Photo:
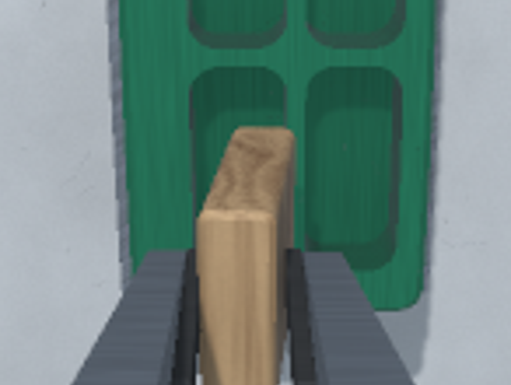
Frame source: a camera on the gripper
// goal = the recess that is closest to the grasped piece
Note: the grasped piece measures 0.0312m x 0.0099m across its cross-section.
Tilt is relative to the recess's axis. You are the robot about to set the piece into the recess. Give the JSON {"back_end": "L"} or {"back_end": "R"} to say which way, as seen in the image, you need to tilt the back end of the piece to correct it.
{"back_end": "R"}
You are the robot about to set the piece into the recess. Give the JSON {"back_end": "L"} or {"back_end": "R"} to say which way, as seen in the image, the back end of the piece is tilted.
{"back_end": "L"}
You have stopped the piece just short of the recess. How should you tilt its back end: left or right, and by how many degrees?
Right, 6°
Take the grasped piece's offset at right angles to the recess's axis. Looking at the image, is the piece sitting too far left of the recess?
No
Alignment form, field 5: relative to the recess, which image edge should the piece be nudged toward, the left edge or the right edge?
Left edge
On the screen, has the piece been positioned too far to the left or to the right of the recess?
It has been positioned too far to the right.
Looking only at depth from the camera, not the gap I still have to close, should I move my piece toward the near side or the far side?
Toward the near side.
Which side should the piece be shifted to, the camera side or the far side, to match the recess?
The camera side, 2 mm.
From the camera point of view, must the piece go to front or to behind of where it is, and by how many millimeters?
To front, 2 mm
